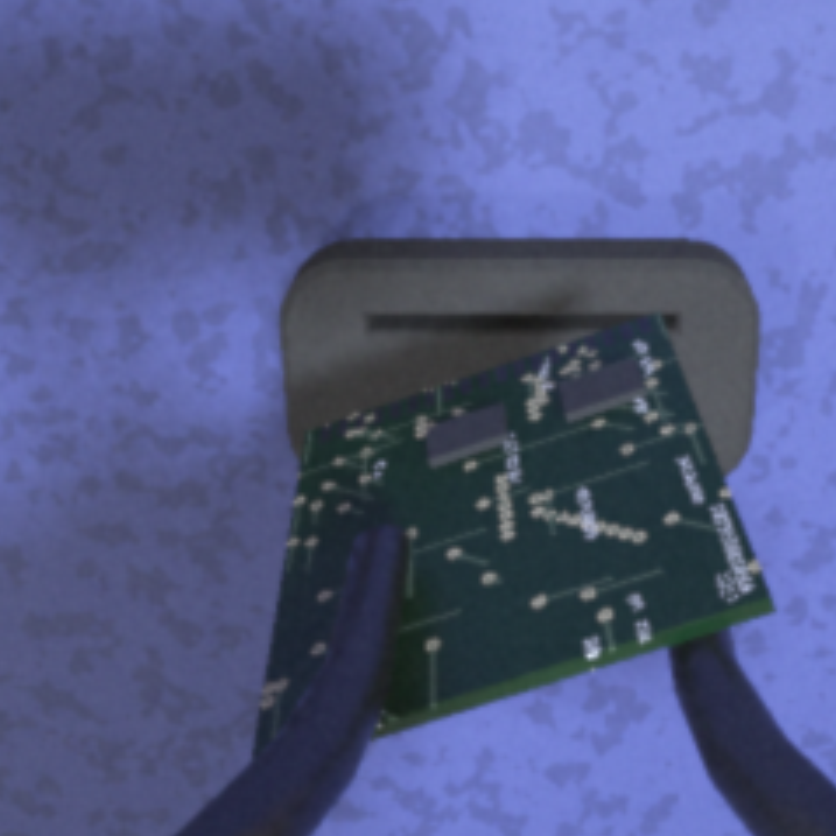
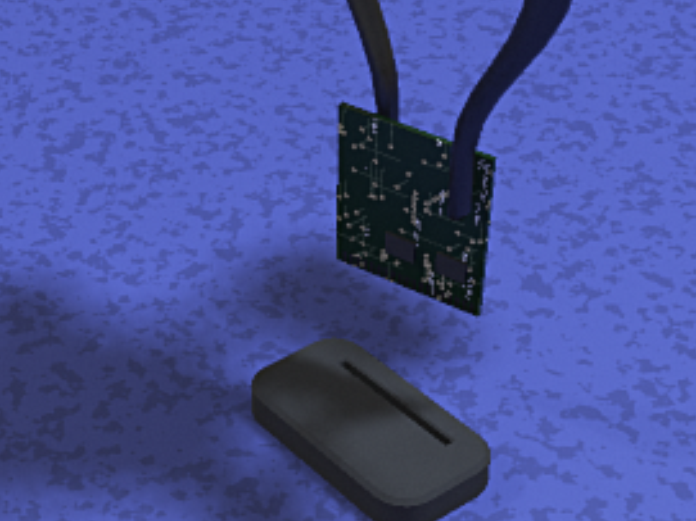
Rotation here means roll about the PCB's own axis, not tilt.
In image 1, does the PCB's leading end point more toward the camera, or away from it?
Away
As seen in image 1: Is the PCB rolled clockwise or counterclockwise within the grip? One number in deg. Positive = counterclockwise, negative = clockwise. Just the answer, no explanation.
+19
